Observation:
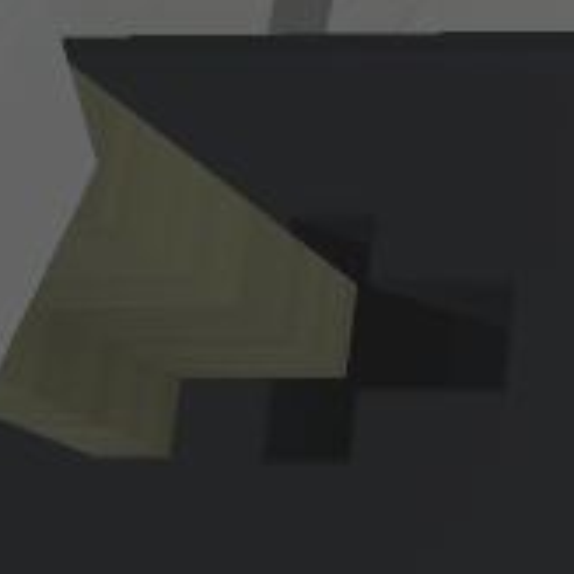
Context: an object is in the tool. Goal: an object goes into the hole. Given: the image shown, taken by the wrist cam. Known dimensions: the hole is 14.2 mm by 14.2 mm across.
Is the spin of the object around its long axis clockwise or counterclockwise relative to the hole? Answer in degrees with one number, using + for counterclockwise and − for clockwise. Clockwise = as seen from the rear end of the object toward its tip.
1

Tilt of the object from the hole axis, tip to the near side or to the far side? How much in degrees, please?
0°

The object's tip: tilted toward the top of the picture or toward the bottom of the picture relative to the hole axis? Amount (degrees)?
Down, 7°

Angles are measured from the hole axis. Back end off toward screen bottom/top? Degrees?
Toward screen top, 7°

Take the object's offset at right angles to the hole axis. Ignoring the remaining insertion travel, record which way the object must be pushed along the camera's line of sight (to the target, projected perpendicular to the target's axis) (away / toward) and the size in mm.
Toward, 4 mm

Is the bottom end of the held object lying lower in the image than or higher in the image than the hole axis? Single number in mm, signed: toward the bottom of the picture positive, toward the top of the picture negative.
2

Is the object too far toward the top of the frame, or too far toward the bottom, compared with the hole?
Too far toward the bottom

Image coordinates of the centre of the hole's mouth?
x=390, y=335

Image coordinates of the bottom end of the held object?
x=236, y=333

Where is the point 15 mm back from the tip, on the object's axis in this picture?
x=128, y=267

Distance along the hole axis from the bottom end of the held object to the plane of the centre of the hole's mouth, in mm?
12 mm

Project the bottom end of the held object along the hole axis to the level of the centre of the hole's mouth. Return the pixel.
x=319, y=352

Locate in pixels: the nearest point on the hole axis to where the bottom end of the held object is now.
x=313, y=315
